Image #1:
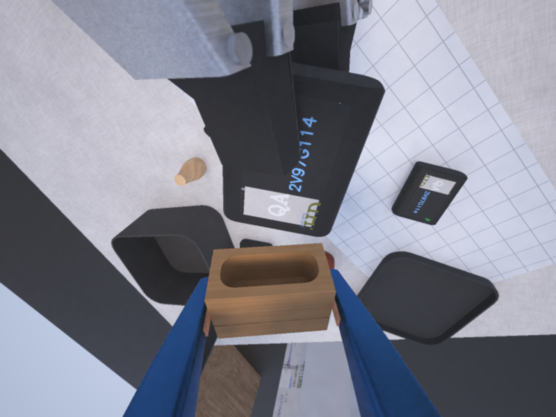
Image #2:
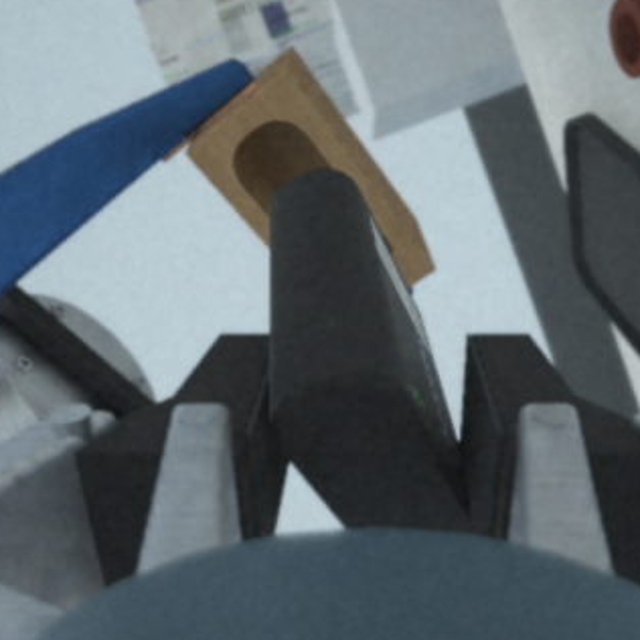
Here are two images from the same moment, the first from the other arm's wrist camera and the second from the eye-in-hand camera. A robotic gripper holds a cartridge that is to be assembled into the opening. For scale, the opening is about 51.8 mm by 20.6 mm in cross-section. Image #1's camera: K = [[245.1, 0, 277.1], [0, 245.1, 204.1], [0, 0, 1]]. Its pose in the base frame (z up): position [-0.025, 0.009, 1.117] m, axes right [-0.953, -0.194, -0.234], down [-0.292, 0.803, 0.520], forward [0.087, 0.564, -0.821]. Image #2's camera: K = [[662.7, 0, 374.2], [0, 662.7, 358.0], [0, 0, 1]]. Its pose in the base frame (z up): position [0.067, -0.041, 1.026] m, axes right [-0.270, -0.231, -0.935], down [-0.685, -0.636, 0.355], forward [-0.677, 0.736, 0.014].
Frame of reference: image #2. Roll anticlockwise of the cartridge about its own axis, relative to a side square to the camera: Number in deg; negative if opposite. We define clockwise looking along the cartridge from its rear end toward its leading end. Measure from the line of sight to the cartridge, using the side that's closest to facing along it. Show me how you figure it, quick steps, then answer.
Across its leading end, its midline runs from (317, 286) to (387, 255)
Square to the camera, that would run from (313, 277) to (389, 264)
So it's rolled about 16° anticlockwise
Answer: 16
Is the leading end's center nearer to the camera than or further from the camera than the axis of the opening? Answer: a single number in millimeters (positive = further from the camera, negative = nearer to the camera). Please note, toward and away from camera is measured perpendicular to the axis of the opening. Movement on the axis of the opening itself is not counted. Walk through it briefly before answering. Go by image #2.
Image #2: leading end at (351, 271), opening at (318, 215)
Image #1: leading end at (277, 216), opening at (269, 268)
Let g be the gap along the axis, d the offset away from image #2's camera, and s the offset to the right in image #2
s ≈ 6.9 mm
In image #2 it looks 11.8 mm out along the axis: 0.34 g + 0.94 d - 0.05 s = 11.8
In image #1 it looks 23.1 mm out along the axis: 0.61 g - 0.44 d + 0.66 s = 23.1
Solving: g = 31.5 mm, d = 1.5 mm
Answer: 1.5
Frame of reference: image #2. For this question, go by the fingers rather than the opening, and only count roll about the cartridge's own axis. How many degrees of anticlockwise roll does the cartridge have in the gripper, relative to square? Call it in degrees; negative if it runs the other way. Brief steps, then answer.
Across its leading end, its midline runs from (317, 286) to (387, 255)
Square in the fingers, that would run from (313, 273) to (390, 268)
So it's rolled about 23° anticlockwise
Answer: 23
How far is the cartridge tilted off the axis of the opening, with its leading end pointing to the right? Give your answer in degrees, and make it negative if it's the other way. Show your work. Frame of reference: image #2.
Leading end at (351, 271)
50 mm back along its center line: (381, 439)
If it were straight, that would be at (368, 407)
The difference has a component of 11.9 px to the right
At about 6.38 px/mm, that's 11.9 / 6.38 = 1.9 mm
Its rear end leans asin(1.9 / 50) = 2° that way, so its leading end points to the left
Answer: -2
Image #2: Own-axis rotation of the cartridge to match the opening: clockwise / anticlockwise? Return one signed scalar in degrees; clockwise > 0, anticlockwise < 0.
-12
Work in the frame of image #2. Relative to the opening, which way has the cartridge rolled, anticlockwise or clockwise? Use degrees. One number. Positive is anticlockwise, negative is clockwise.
-12
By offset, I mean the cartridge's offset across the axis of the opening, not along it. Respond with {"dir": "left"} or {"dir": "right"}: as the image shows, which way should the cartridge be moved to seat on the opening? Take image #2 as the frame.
{"dir": "left"}
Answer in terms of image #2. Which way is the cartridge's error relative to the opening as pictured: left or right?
Right
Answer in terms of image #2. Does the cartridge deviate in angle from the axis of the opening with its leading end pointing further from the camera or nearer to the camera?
nearer
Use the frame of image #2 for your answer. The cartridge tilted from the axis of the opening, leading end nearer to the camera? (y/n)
yes
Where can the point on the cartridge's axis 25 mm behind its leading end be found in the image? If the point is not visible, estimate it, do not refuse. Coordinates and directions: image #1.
(285, 171)
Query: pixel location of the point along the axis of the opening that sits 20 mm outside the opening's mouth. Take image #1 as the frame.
(268, 242)
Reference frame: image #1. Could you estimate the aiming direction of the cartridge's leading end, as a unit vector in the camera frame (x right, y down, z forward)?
[-0.13, 0.76, 0.64]
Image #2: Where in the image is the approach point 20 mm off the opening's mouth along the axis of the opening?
(319, 245)
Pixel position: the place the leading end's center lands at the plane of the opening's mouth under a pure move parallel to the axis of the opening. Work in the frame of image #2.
(345, 219)
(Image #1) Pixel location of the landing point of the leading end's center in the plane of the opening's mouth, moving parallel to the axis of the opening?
(278, 260)
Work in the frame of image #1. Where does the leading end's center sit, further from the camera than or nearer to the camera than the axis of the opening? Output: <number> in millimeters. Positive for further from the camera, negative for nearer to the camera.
5.0
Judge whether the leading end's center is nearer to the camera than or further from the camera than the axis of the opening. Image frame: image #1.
further
